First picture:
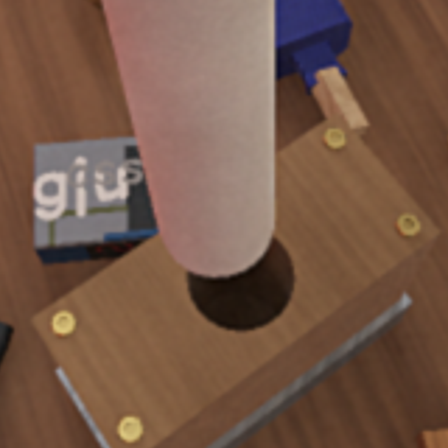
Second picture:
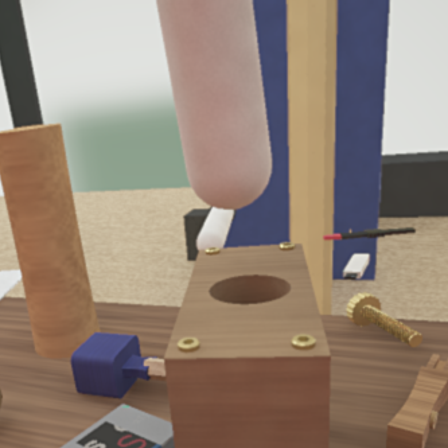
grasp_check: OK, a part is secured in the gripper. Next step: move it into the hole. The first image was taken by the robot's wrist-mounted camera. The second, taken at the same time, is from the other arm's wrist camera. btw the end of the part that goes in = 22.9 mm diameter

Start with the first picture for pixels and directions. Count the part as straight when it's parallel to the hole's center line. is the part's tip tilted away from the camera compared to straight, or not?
no
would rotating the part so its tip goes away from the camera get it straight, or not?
yes
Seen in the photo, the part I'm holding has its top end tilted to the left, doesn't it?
Yes
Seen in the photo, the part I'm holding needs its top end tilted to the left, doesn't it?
No
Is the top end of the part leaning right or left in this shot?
Left.
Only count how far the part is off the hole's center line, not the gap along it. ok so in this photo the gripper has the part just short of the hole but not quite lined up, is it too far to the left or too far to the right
too far to the left
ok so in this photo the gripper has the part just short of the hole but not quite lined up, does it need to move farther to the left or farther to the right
farther to the right
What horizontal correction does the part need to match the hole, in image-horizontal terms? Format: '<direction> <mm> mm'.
right 4.7 mm
